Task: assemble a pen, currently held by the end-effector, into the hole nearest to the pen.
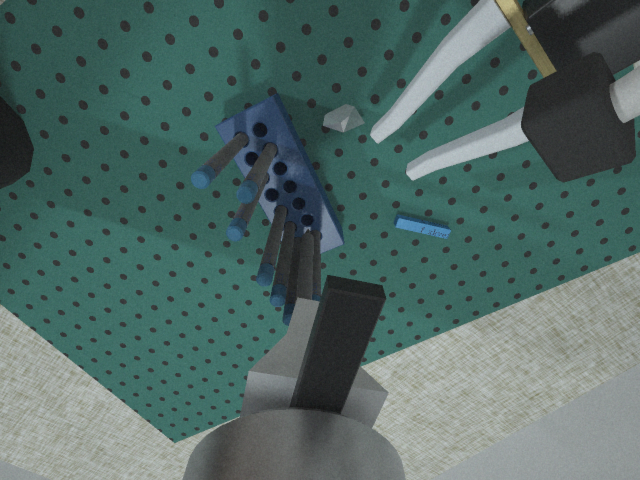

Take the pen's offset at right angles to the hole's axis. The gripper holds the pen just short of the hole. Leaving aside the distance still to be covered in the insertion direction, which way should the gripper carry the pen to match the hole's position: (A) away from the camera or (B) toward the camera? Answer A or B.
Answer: B

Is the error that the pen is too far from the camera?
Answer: Yes

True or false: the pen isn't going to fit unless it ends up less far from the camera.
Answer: True

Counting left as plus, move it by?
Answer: 1.3 mm

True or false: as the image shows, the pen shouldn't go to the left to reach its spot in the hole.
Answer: False
